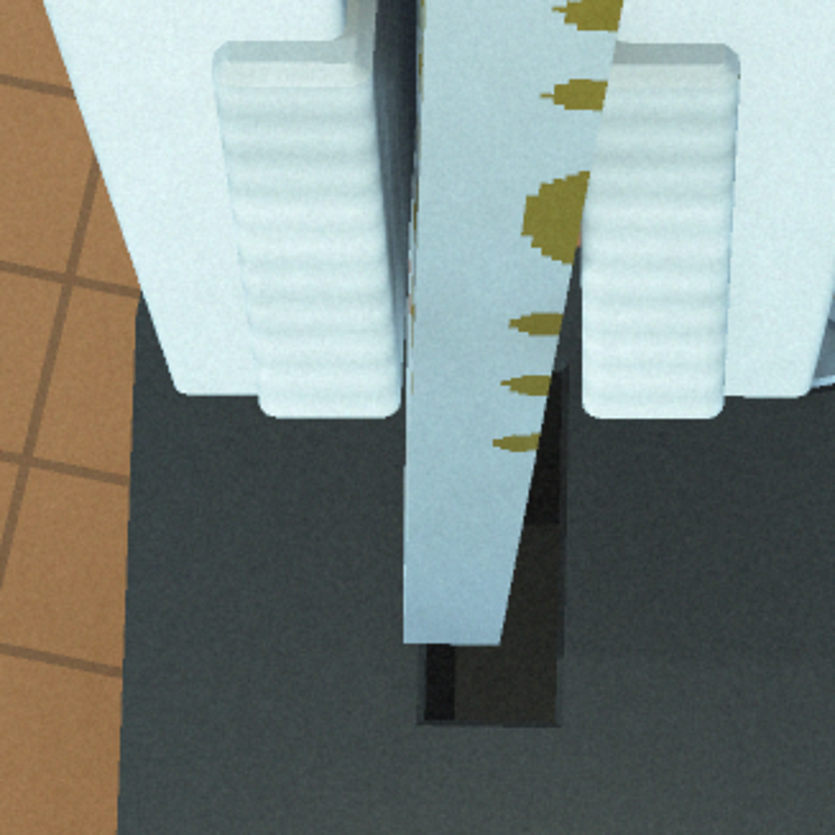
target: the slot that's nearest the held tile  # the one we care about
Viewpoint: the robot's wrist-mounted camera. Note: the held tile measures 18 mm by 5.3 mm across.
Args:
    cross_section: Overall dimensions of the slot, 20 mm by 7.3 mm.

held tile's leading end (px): [452, 484]
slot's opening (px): [493, 542]
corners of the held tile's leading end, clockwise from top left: [407, 324], [501, 327], [498, 645], [403, 643]
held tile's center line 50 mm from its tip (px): [484, 145]
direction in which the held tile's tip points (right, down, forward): [-0.08, 0.11, 0.99]
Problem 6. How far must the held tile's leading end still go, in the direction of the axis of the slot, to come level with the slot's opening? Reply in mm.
Hard to tell when looking along the axis: probably 0 to 10 mm. A side view would settle it.
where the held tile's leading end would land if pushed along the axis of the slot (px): [454, 491]
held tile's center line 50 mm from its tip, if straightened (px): [393, 129]
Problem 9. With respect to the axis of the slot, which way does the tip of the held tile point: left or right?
left
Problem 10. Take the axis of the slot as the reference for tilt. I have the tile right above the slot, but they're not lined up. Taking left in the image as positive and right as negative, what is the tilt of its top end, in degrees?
-4°
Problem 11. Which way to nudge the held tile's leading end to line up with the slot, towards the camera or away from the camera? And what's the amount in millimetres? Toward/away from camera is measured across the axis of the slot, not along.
towards, 3 mm
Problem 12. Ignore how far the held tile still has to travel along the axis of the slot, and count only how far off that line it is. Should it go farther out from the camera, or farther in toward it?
Farther in toward the camera, 3 mm.
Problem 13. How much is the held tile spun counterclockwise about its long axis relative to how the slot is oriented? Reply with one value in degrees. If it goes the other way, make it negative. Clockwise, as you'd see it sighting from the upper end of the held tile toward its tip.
+1
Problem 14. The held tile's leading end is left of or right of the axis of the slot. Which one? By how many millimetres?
left, 2 mm
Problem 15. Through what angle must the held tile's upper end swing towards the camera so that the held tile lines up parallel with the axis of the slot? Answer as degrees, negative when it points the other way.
-1
